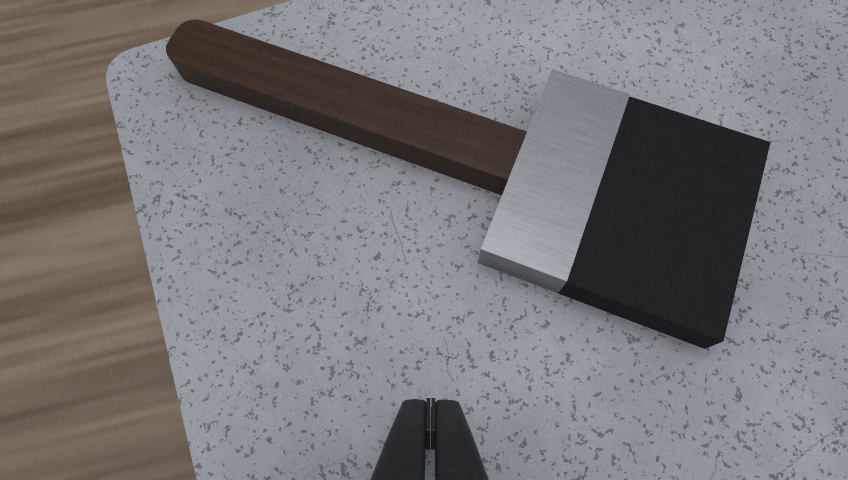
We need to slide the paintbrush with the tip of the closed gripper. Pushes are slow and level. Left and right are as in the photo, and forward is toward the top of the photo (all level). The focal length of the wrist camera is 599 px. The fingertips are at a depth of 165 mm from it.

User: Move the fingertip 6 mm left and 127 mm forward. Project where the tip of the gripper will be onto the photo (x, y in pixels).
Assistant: [412, 30]

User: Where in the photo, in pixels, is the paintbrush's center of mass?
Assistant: [520, 165]

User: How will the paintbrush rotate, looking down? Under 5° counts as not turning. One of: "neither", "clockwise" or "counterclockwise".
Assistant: clockwise

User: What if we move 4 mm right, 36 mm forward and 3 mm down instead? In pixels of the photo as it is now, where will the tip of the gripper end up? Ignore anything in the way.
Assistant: [442, 285]
